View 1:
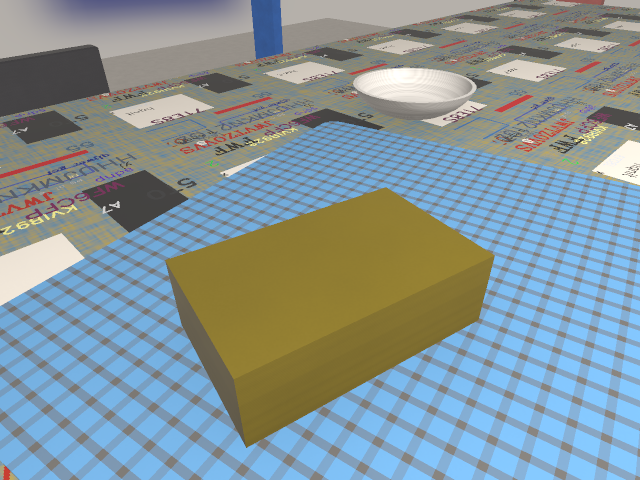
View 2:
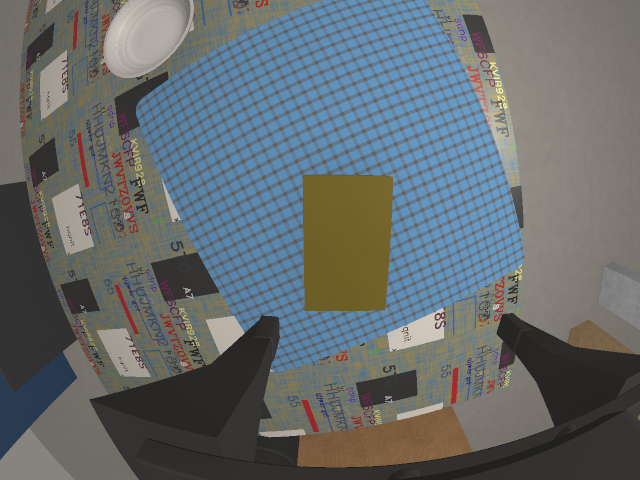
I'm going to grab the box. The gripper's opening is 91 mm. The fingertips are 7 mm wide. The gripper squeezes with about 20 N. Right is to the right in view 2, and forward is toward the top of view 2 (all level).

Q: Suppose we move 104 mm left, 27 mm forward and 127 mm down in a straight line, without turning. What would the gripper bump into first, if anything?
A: The box
